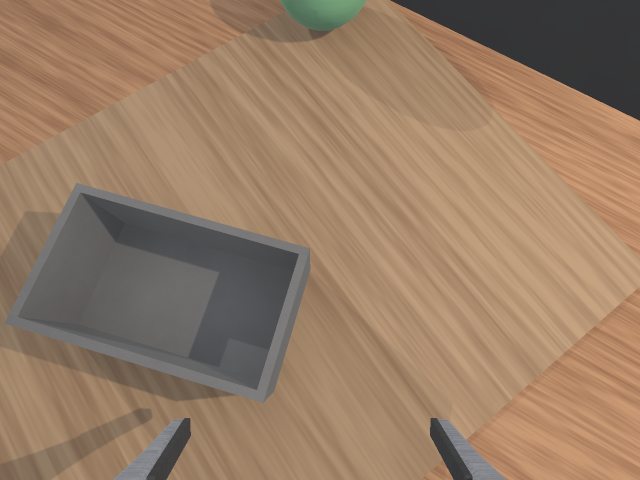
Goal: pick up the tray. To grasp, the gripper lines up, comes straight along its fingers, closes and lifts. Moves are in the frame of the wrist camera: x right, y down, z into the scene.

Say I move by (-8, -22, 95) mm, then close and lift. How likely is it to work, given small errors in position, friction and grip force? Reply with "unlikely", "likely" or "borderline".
likely
